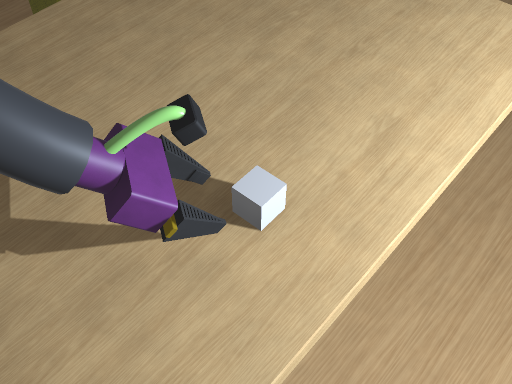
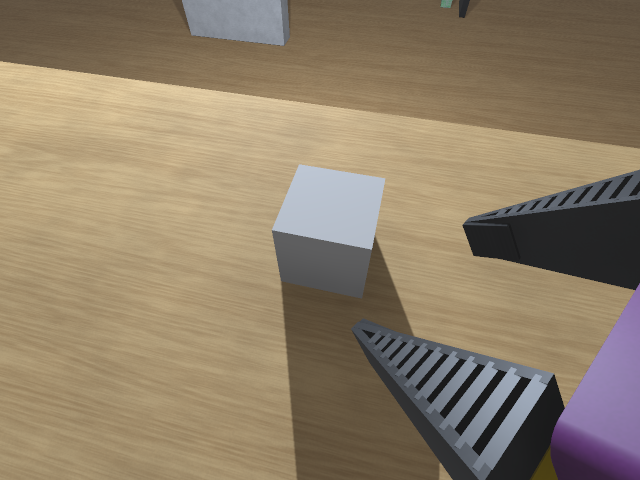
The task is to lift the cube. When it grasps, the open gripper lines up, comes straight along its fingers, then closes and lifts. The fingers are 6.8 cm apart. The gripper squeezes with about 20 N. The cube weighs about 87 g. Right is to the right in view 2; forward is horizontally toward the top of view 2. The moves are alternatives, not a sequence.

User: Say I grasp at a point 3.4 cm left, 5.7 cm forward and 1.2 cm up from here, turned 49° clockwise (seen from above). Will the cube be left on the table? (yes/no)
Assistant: no

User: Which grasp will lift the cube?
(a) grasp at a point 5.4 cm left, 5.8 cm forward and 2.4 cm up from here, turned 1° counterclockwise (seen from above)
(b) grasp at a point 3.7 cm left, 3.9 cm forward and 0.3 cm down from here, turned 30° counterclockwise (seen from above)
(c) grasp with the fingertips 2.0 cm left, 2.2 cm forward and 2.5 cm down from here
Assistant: (b)

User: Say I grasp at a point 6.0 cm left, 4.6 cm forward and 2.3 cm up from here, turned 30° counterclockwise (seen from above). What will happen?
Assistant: The fingers miss it, and close on air.

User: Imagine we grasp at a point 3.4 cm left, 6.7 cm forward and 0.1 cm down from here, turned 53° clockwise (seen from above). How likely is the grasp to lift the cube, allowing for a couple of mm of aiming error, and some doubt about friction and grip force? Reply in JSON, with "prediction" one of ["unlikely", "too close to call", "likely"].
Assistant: {"prediction": "likely"}

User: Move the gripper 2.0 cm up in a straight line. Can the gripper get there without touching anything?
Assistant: Yes

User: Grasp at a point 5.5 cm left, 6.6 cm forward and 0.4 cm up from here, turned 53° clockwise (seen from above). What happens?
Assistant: A finger hits the cube on the way in.

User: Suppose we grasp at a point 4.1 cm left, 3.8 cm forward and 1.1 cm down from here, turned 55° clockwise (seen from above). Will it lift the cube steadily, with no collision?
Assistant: Yes.

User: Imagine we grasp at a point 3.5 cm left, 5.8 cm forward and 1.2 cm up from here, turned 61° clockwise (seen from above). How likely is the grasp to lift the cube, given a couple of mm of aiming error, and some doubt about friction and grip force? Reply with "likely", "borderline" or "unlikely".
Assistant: likely

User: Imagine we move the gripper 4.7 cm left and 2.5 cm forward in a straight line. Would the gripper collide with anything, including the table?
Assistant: Yes.

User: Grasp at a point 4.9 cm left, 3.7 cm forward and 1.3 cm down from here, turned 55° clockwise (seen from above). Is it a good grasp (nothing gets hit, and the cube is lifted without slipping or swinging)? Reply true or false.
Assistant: true

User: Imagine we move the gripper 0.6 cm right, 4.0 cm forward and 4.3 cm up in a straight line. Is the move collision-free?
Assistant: Yes.
